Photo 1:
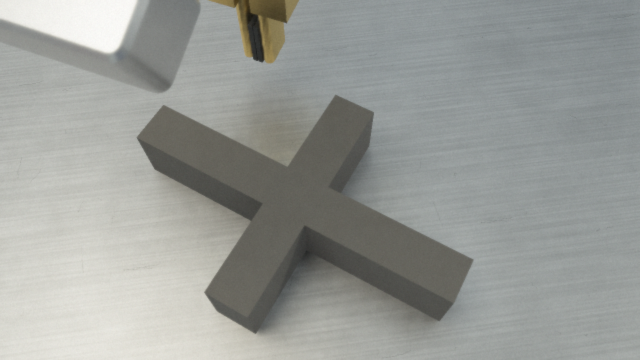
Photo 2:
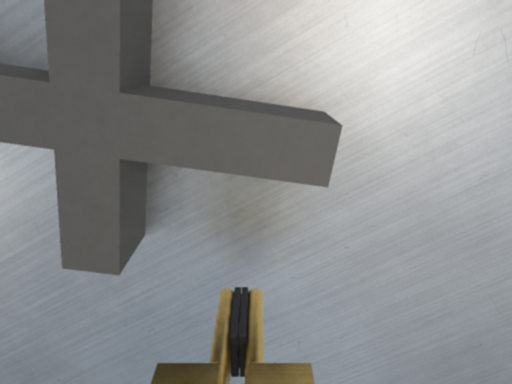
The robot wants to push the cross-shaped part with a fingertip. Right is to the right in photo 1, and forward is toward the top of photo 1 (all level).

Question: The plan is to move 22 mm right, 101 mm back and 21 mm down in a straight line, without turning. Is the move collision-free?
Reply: No.
